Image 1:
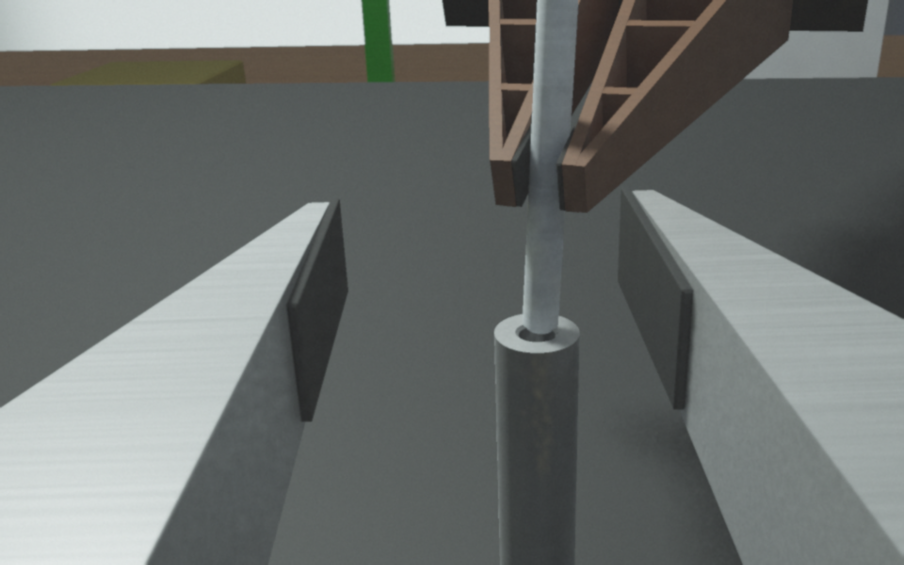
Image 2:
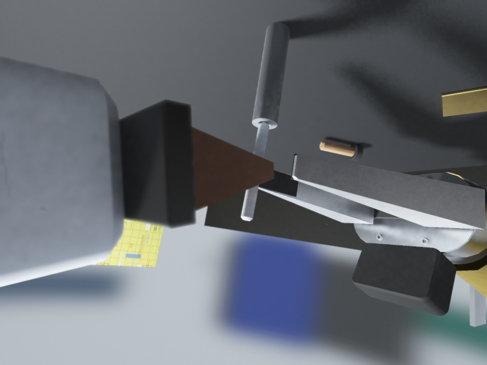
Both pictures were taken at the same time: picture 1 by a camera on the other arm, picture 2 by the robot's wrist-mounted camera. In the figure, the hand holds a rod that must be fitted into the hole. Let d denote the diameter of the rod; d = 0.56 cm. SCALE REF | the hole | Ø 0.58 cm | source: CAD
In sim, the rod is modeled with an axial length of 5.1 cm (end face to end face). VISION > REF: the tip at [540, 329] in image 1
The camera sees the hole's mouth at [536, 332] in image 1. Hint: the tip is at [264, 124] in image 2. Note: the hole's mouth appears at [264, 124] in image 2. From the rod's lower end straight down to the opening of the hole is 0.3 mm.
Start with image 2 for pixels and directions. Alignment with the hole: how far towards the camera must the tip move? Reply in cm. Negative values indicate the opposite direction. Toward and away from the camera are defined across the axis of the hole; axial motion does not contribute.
-0.1
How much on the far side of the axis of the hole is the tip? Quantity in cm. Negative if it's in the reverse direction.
-0.1
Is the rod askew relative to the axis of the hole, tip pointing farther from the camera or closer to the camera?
Farther
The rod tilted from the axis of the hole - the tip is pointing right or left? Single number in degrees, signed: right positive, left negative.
2.1
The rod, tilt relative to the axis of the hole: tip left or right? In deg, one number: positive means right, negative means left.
2.1
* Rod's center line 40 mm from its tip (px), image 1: [554, 70]
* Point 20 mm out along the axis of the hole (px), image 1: [536, 212]
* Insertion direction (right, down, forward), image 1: [0.04, 0.91, 0.41]
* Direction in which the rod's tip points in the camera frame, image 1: [-0.01, 0.94, 0.35]
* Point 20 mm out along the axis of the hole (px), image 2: [259, 160]
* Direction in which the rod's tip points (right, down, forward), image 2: [0.19, -0.95, 0.26]
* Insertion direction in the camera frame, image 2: [0.15, -0.97, 0.18]
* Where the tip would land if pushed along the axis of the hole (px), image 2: [264, 123]
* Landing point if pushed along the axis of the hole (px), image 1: [540, 331]
